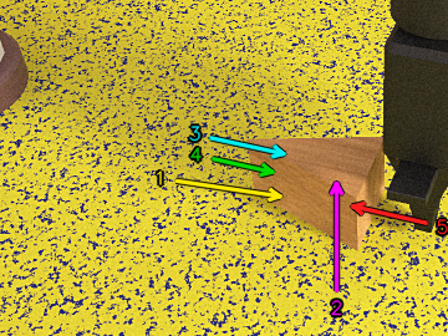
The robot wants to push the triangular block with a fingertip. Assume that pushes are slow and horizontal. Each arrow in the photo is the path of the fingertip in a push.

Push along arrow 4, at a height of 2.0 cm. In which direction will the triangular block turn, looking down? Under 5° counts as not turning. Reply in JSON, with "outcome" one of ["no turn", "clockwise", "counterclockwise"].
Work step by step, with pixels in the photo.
The push goes from [213, 158] to [272, 171].
In the photo, it goes mostly right.
The center of mass is at [330, 184].
The push's line passes through the center of mass.
Pushing right, through the center of mass, slides it with almost no turn.
Answer: {"outcome": "no turn"}
